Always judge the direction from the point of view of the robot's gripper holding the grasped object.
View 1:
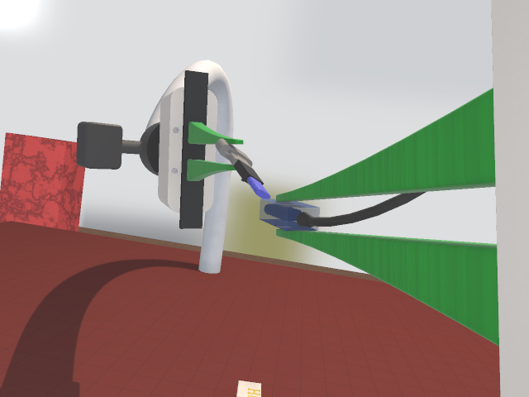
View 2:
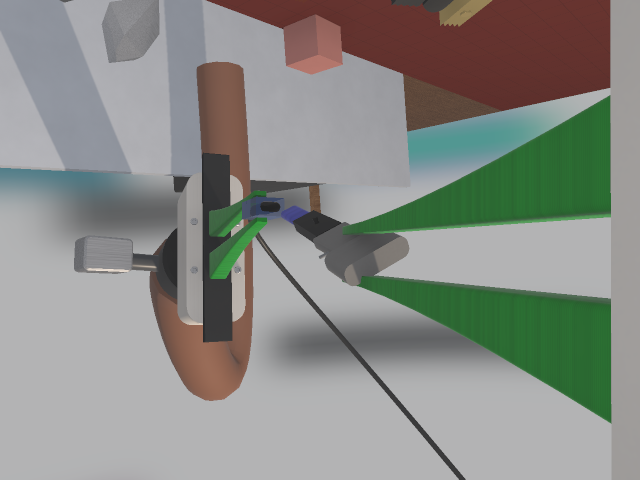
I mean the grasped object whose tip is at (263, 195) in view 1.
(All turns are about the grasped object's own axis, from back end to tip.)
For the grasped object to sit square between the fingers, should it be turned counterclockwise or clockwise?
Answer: Clockwise

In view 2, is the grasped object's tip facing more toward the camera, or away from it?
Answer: Away

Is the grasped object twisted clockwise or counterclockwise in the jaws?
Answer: Counterclockwise
